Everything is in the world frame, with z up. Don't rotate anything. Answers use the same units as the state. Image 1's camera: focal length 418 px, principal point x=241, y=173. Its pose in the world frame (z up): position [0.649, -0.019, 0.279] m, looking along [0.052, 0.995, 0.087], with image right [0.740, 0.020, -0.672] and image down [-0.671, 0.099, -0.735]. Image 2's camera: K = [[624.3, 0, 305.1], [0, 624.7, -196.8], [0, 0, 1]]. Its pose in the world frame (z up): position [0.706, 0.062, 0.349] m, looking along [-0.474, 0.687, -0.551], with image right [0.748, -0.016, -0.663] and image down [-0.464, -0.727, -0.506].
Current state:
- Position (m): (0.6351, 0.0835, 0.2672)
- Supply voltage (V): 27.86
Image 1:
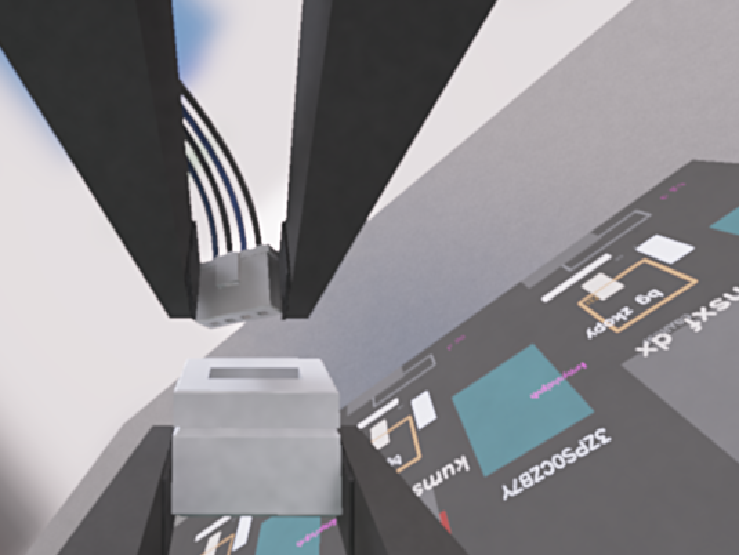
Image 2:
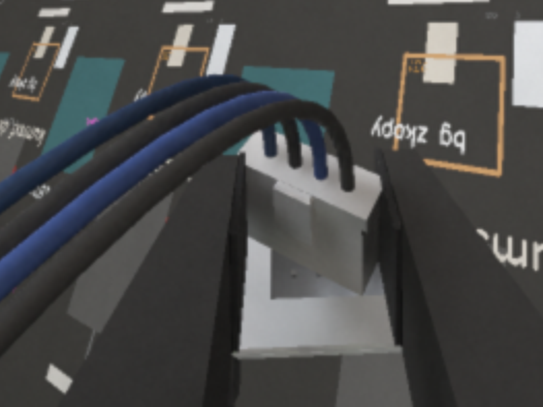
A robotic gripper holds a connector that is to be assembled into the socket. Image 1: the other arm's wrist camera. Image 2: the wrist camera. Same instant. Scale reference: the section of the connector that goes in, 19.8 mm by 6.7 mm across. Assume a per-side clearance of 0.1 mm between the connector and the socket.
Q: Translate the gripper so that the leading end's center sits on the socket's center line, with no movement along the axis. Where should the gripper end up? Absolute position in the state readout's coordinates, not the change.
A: (0.6378, 0.0820, 0.2647)
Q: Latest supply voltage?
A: 27.86 V
